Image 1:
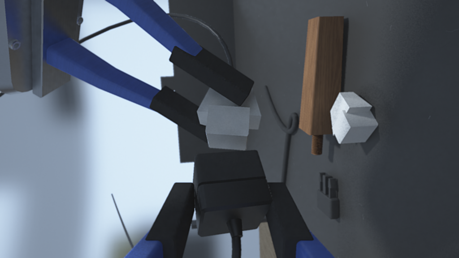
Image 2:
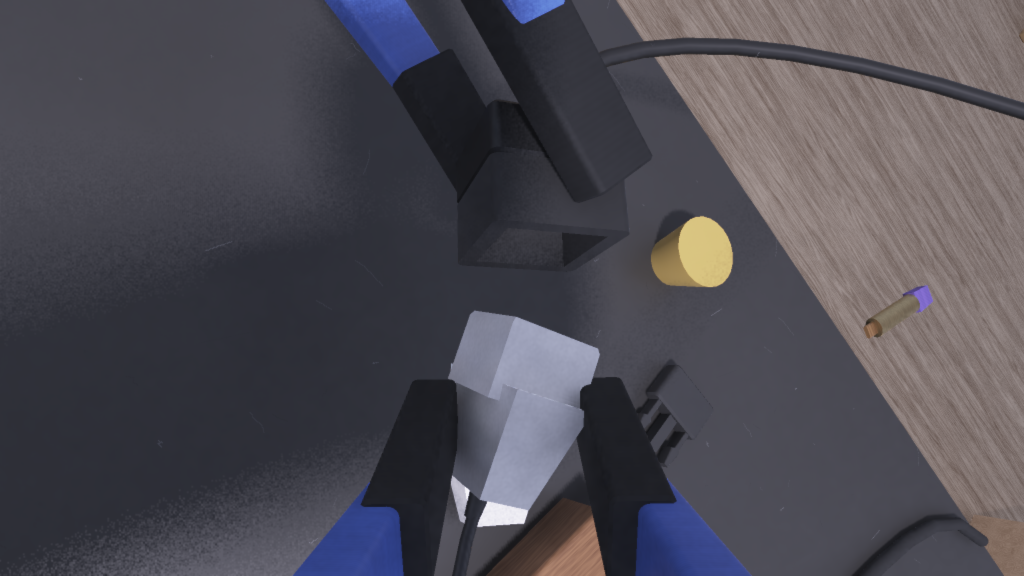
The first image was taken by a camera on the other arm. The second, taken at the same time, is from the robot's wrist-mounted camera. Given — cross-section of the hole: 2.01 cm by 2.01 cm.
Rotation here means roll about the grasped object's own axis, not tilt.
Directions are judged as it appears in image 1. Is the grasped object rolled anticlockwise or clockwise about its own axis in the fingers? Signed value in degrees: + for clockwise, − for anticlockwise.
-29
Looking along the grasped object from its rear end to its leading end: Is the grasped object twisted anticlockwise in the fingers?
no
